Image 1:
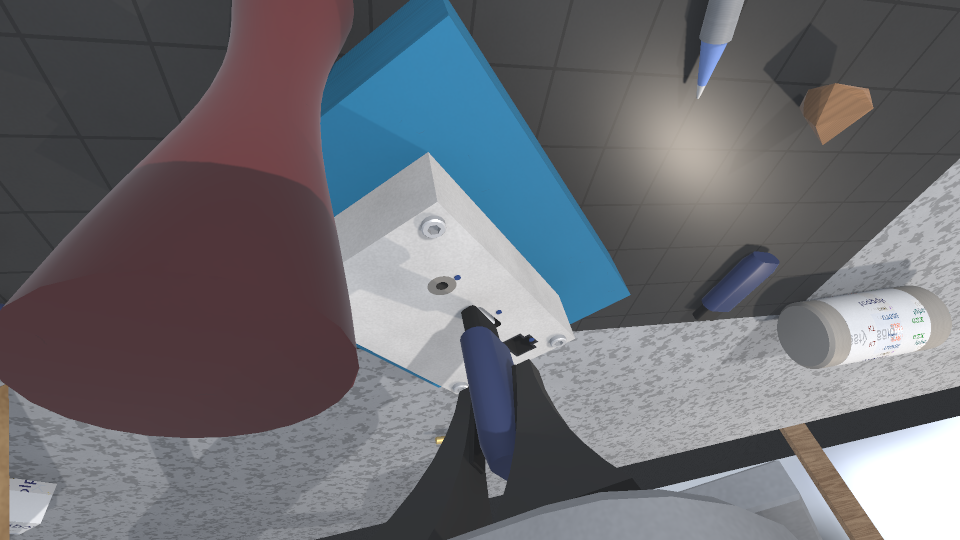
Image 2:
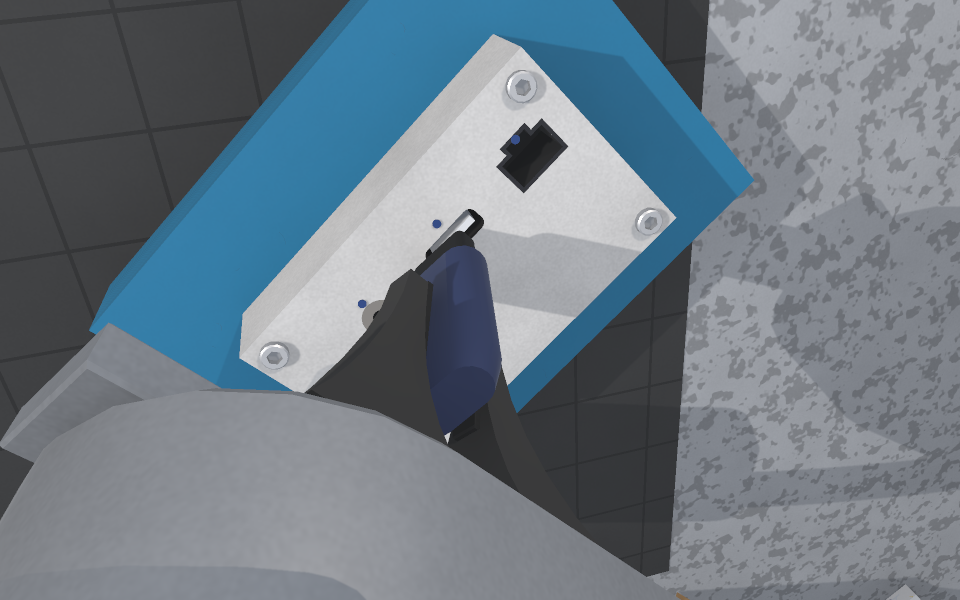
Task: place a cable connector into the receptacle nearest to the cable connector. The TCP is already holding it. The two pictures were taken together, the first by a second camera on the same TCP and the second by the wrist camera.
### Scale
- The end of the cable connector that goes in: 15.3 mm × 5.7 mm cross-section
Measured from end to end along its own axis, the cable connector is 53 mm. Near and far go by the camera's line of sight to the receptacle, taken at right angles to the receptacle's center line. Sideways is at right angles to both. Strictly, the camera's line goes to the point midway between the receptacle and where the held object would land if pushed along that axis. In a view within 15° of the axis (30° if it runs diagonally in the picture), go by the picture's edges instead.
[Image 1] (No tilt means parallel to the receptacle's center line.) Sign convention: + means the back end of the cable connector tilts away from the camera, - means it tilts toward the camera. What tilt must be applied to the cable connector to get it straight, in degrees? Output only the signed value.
+11.1

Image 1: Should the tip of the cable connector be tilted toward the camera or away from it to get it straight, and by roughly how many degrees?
Toward the camera, 11.1°

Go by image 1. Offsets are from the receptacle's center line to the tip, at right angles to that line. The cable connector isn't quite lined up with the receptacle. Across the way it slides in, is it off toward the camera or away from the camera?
toward

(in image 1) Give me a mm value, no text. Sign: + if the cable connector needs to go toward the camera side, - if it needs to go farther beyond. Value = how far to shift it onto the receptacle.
-4.0
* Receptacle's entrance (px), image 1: [484, 319]
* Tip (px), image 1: [478, 320]
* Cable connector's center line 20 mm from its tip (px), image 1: [490, 365]
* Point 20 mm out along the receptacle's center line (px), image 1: [496, 370]
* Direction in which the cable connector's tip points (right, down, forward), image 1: [-0.17, -0.60, 0.78]
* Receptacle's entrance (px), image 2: [454, 239]
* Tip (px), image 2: [444, 257]
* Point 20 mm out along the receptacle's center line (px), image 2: [476, 275]
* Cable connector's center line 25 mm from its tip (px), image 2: [446, 314]
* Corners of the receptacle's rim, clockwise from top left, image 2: [469, 205], [487, 222], [440, 271], [422, 256]
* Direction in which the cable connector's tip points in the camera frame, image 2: [-0.06, -0.50, 0.86]
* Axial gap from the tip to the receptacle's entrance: 2.5 mm
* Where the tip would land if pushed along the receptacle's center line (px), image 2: [441, 253]
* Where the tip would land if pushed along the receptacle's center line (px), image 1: [477, 313]

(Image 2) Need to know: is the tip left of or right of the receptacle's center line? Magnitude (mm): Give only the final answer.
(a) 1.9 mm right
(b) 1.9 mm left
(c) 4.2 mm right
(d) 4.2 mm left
d

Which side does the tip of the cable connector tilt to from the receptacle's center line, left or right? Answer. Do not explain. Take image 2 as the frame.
Right

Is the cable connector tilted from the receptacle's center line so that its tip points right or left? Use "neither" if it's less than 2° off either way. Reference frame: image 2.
Right
